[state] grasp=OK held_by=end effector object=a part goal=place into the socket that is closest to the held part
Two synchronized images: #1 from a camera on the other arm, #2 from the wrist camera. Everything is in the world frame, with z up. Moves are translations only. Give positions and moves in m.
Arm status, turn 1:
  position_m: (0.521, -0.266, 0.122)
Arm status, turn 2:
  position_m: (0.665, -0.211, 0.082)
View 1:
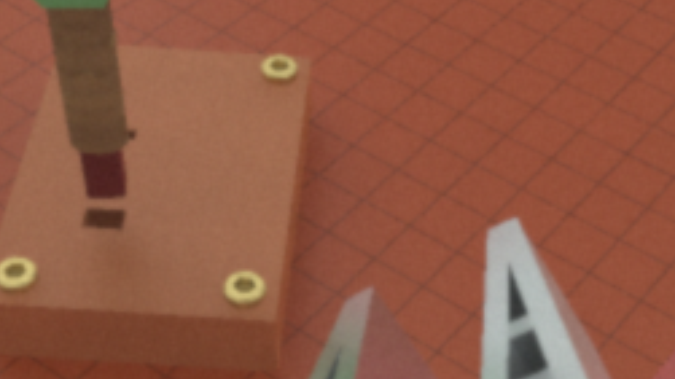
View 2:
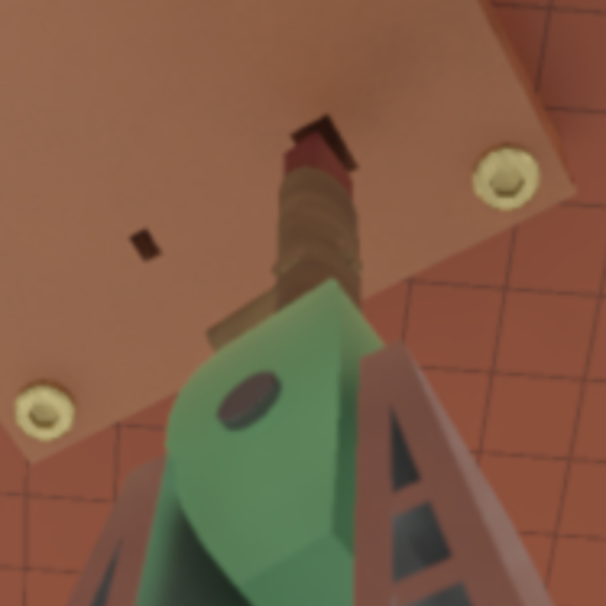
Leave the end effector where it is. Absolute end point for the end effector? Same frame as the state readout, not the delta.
(0.665, -0.211, 0.082)
